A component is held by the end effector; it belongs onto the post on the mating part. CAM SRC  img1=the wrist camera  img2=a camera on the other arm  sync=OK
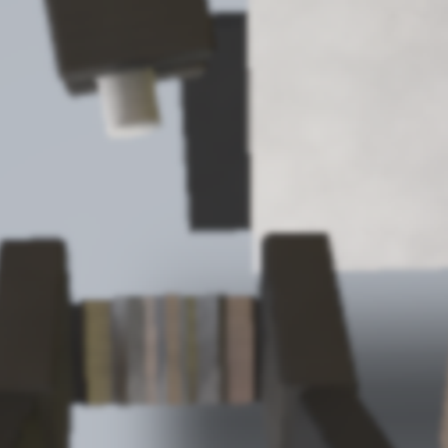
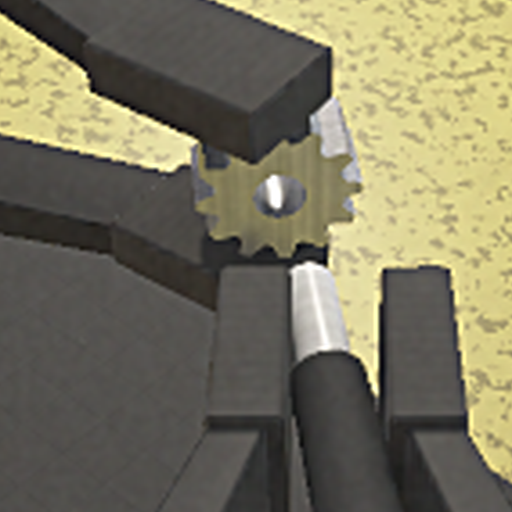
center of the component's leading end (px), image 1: (165, 300)
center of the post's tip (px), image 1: (135, 130)
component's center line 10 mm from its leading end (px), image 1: (167, 378)
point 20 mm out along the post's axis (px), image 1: (163, 283)
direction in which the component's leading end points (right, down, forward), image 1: [-0.02, -1.00, -0.02]
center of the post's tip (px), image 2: (307, 285)
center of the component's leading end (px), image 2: (279, 197)
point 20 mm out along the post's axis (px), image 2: (290, 205)
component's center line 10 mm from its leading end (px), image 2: (272, 153)
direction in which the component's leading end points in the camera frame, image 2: [0.13, 0.76, -0.64]
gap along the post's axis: 22.3 mm
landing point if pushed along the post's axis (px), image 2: (298, 286)
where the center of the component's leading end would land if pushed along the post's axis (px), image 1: (134, 128)
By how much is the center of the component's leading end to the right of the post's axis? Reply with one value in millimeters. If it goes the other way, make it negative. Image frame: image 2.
-1.2
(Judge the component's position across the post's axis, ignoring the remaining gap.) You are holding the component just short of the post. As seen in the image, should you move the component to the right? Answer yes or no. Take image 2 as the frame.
Yes
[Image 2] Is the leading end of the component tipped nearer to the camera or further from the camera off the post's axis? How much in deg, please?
further, 8.7°
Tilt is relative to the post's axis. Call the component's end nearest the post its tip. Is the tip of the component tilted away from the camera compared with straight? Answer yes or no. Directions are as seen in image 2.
yes
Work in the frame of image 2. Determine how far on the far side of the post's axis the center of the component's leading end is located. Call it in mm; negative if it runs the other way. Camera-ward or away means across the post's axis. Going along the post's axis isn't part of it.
-0.3
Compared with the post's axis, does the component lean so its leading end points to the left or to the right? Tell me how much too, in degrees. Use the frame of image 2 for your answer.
left, 1.6°
